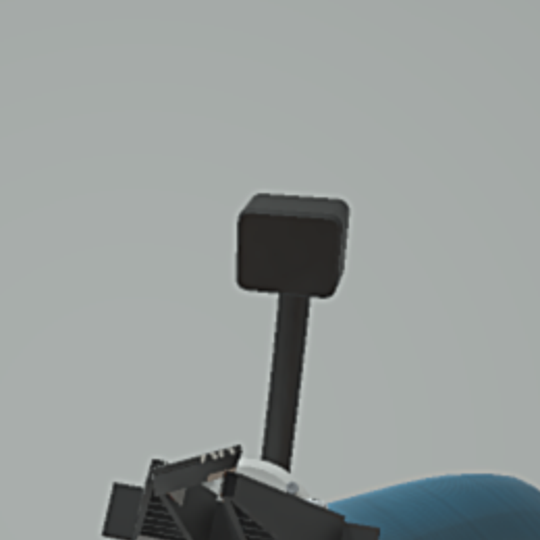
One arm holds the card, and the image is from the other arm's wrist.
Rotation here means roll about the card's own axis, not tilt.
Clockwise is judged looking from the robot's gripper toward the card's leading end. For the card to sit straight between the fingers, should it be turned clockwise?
no
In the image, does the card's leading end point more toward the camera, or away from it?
toward
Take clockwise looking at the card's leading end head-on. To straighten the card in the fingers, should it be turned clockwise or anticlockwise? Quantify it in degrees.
clockwise, 28°
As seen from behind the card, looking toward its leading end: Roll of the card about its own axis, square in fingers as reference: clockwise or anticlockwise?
clockwise
